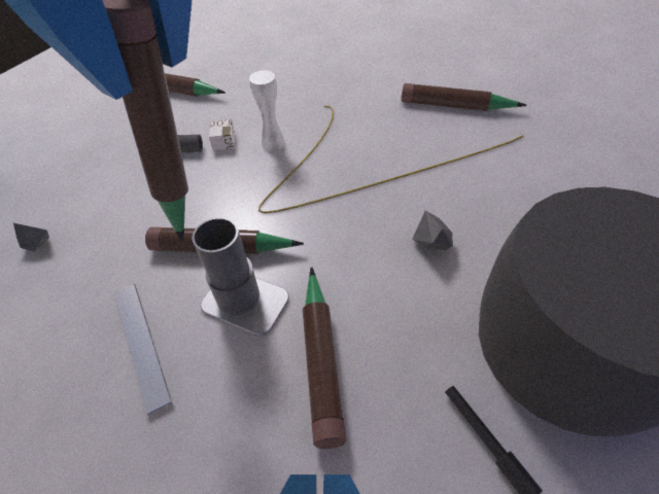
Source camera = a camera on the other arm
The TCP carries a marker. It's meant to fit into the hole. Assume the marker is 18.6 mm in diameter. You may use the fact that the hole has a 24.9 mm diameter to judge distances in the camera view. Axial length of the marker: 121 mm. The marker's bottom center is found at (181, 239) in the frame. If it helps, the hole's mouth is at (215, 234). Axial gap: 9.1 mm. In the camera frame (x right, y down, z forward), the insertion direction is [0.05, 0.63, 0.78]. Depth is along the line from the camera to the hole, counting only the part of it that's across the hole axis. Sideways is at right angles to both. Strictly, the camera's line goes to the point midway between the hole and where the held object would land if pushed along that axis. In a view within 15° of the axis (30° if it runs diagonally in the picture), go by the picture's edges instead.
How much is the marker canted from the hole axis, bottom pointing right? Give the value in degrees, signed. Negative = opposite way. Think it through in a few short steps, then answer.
Bottom at (181, 239)
50 mm back along its center line: (163, 165)
If it were straight, that would be at (150, 171)
The difference has a component of 14.5 px right
At about 2.19 px/mm, that's 14.5 / 2.19 = 6.6 mm
Its upper end leans asin(6.6 / 50) = 8° that way, so its bottom points left
=> -8
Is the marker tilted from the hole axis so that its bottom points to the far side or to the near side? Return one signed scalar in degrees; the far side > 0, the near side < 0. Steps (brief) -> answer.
If it were straight, the marker would be seen about 44° from end-on
It's seen about 47° from end-on
Its upper end leans 47 - 44 = 3° to the far side, so its bottom points to the near side
=> -3
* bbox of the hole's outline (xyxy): [194, 218, 236, 250]
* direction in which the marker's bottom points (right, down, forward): [-0.05, 0.70, 0.72]
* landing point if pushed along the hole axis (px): (186, 249)
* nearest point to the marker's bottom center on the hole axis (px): (211, 223)
